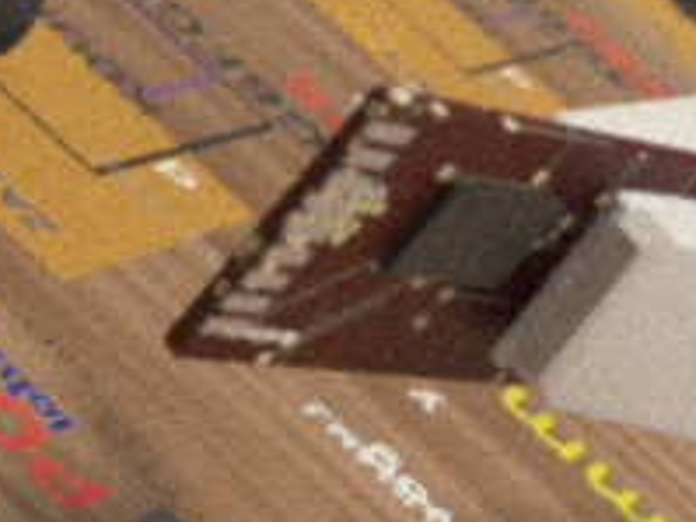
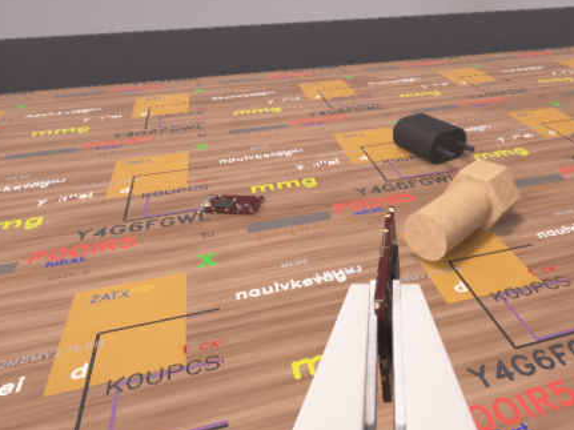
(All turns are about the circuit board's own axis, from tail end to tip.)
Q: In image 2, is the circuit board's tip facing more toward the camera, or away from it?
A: away
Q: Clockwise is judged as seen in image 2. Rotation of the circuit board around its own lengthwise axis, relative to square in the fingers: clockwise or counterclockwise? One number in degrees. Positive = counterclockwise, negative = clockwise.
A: 4
